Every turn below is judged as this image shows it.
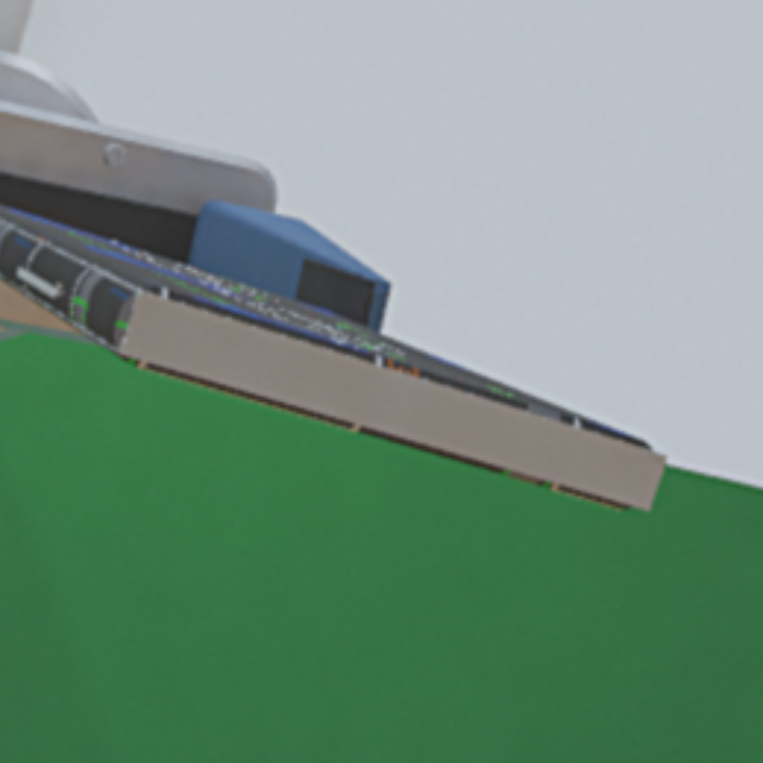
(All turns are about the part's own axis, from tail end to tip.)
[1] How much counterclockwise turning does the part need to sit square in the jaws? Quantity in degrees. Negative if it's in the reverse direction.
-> 6

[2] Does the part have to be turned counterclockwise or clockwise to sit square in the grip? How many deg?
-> counterclockwise, 6 deg
